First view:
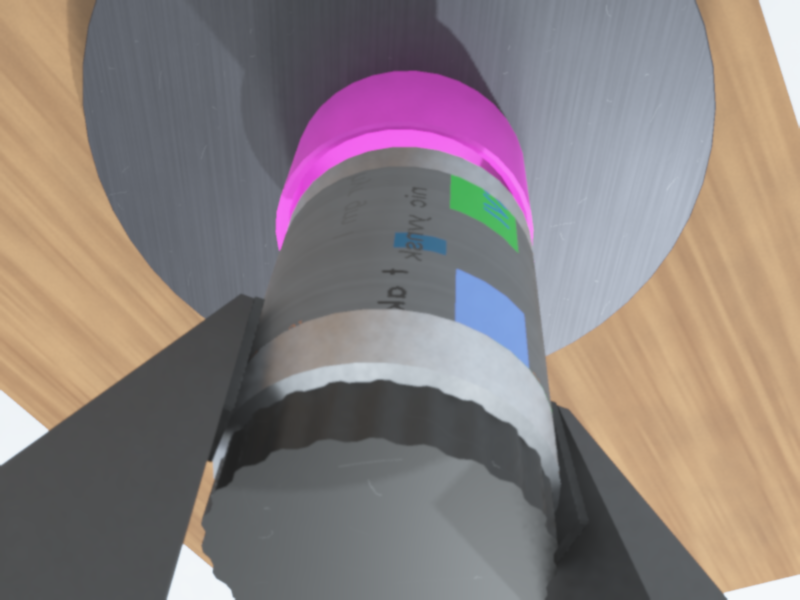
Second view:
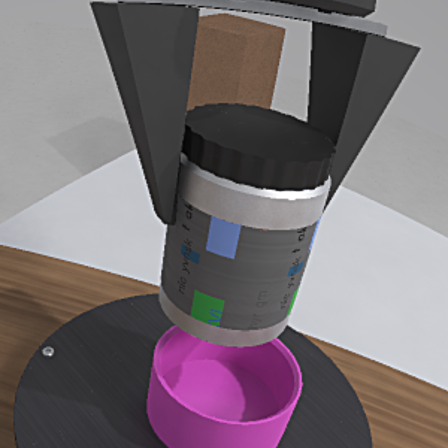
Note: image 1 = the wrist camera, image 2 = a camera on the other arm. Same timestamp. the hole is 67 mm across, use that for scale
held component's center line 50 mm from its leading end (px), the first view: x=394, y=394
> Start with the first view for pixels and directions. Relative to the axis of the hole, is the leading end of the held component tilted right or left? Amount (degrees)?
0 degrees
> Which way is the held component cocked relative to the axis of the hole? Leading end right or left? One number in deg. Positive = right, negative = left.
0
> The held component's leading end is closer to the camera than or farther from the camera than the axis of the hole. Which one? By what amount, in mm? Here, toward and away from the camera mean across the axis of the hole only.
closer, 14.0 mm
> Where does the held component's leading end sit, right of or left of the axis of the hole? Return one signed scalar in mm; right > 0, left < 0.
1.7
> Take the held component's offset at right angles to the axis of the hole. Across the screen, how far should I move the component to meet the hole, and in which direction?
1.7 mm to the left
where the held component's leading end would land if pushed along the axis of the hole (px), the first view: x=413, y=198
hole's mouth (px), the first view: x=403, y=240
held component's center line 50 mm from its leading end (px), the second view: x=243, y=212
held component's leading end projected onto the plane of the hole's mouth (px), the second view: x=213, y=346
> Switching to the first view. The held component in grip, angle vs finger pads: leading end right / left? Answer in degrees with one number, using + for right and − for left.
1
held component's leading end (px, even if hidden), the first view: x=408, y=253
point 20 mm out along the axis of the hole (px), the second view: x=237, y=334
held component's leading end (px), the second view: x=223, y=305
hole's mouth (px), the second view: x=229, y=365
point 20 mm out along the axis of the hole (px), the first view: x=399, y=281
